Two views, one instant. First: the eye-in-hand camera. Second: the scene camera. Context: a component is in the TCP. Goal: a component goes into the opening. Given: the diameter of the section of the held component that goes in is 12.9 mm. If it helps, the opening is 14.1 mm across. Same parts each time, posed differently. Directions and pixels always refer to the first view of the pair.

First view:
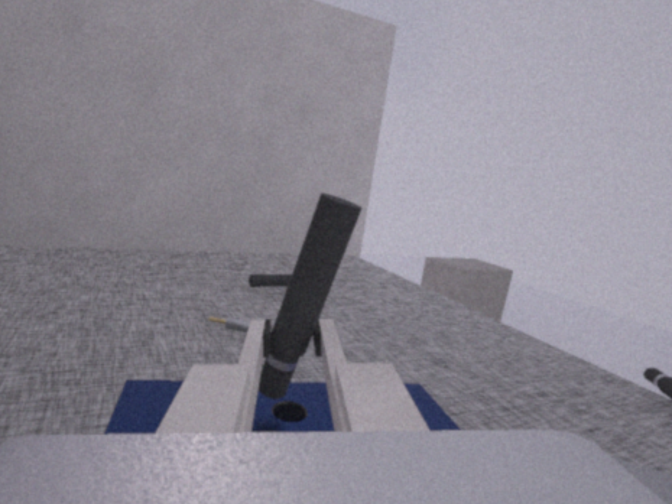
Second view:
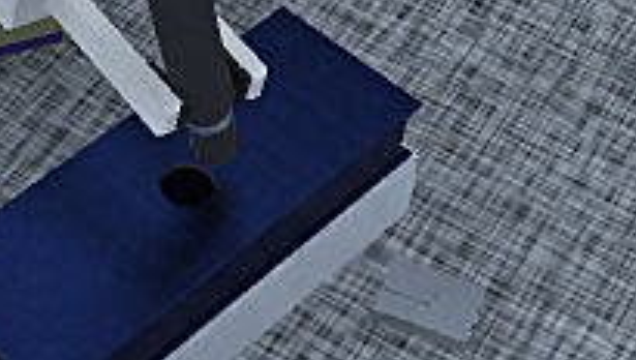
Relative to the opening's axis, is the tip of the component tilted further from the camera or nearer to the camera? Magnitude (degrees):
Further, 4°
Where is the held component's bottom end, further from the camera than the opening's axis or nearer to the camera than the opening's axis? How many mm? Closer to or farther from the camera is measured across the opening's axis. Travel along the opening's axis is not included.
Nearer, 0.7 mm
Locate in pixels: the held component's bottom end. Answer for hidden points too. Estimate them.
[270, 389]
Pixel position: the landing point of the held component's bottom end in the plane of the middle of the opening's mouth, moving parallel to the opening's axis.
[268, 409]
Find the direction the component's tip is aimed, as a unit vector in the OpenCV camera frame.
[-0.32, 0.90, 0.29]
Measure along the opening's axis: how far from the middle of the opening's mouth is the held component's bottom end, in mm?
9.5 mm

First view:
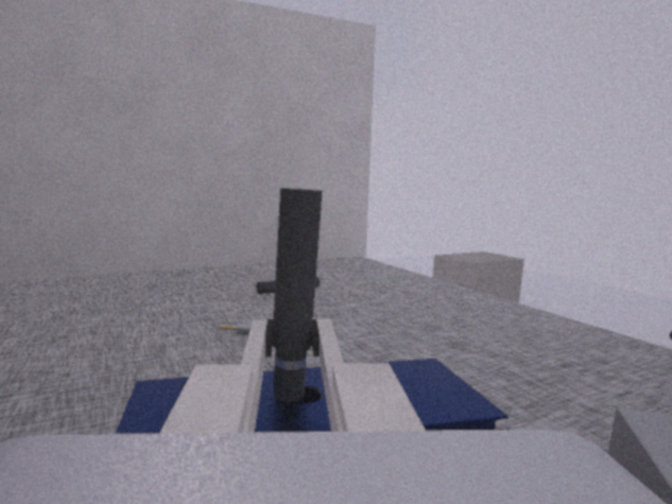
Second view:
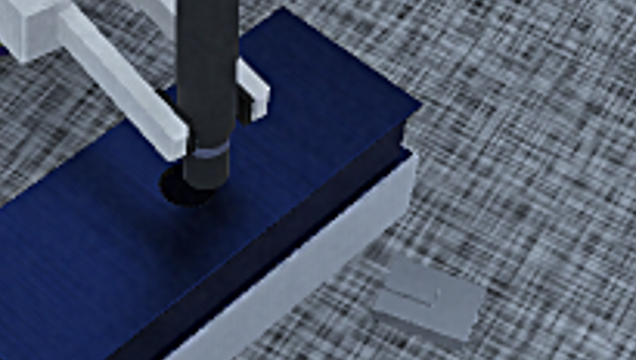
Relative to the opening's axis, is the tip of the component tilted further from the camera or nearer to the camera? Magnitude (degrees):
Further, 1°
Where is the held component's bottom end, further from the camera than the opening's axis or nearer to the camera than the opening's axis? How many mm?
Nearer, 0.7 mm
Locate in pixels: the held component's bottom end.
[288, 393]
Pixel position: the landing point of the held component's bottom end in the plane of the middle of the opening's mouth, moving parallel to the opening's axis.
[288, 395]
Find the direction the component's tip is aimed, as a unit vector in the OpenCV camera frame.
[-0.06, 0.98, 0.21]
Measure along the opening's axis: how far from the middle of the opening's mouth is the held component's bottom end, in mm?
0.5 mm

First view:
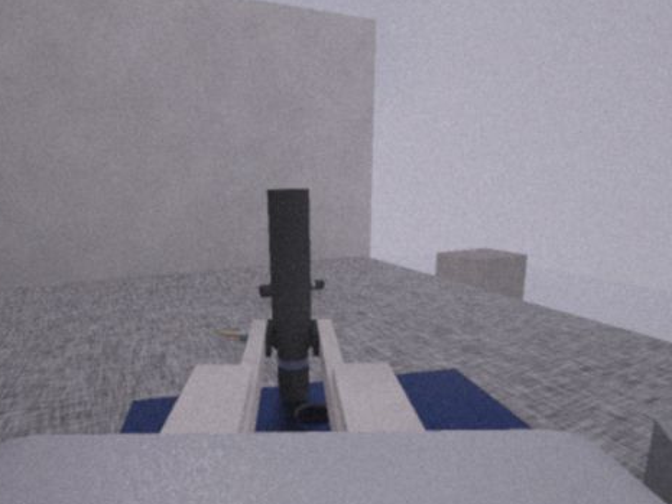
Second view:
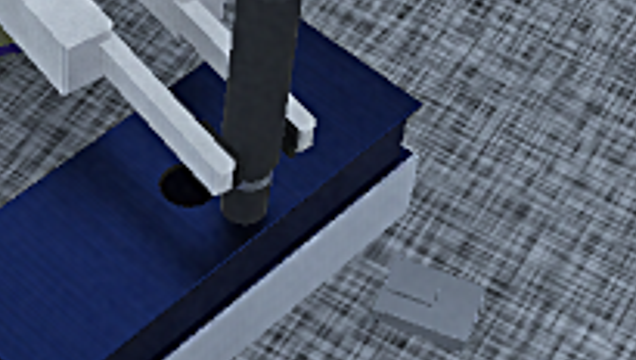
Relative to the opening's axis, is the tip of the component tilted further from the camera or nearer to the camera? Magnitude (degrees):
Further, 1°
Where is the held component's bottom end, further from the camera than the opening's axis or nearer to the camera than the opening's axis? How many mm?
Further, 14.1 mm
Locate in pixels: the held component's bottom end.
[293, 394]
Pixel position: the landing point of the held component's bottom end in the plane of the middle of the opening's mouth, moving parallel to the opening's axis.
[293, 394]
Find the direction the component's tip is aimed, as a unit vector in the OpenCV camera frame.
[0.03, 0.98, 0.21]
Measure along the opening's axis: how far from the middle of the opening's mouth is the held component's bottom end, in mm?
0.3 mm
